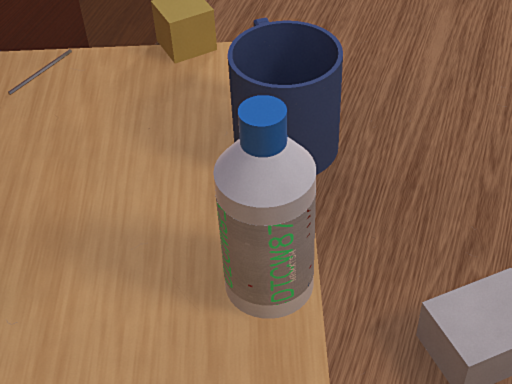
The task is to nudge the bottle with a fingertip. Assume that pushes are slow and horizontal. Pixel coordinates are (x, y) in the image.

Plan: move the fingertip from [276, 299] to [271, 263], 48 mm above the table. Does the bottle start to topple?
No.

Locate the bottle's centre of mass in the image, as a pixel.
[266, 220]
